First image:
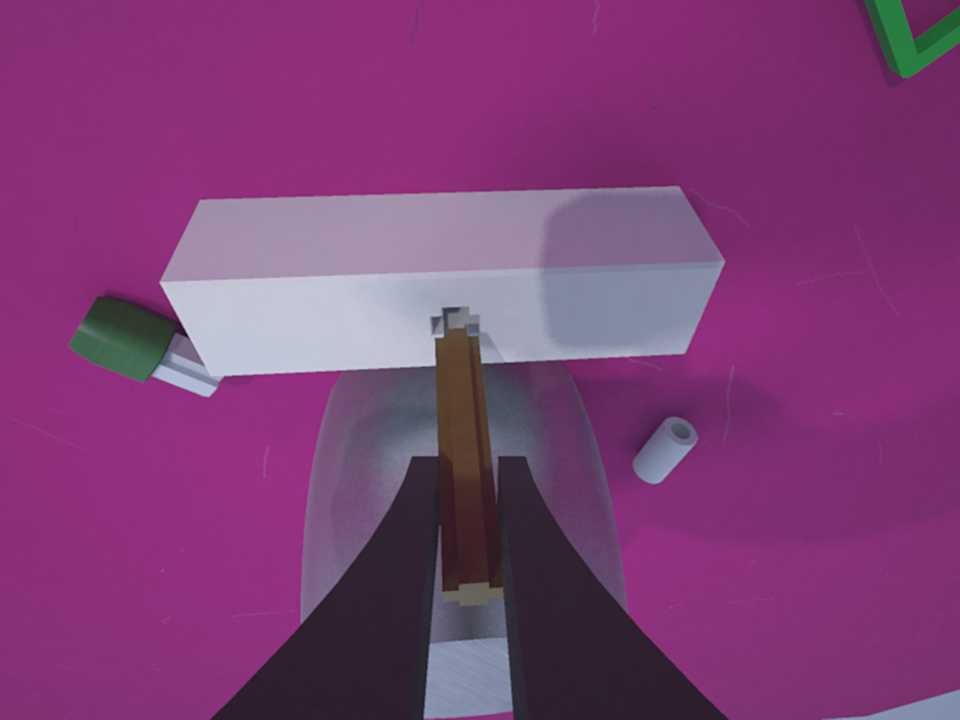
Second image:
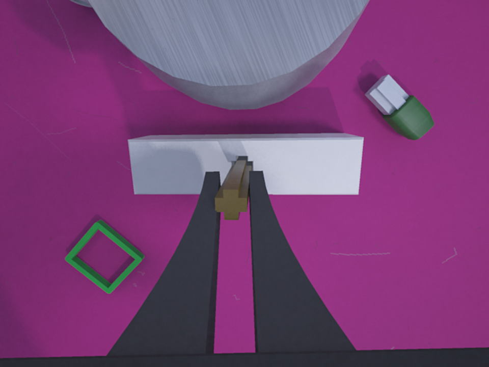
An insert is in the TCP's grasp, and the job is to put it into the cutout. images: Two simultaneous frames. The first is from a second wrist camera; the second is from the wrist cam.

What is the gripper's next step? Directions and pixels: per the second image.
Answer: It's lined up and straight, so slide it straight in.
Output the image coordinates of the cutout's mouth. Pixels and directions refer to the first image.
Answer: (456, 326)
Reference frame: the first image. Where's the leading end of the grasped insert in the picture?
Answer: (456, 343)
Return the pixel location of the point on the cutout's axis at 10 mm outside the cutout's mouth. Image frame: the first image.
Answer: (458, 362)
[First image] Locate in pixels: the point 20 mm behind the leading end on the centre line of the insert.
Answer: (462, 426)
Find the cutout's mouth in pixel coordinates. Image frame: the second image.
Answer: (242, 166)
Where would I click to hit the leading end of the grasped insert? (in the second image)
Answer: (241, 170)
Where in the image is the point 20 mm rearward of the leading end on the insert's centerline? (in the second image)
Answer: (238, 180)
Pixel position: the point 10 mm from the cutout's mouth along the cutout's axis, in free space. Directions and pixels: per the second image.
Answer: (240, 171)
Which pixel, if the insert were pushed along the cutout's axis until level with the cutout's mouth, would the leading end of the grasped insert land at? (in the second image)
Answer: (242, 167)
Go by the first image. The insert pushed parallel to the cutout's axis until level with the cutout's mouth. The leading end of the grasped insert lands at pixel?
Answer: (455, 324)
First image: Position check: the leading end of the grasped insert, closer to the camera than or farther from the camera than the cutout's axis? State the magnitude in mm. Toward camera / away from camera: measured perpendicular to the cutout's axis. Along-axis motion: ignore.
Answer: 0.5 mm closer
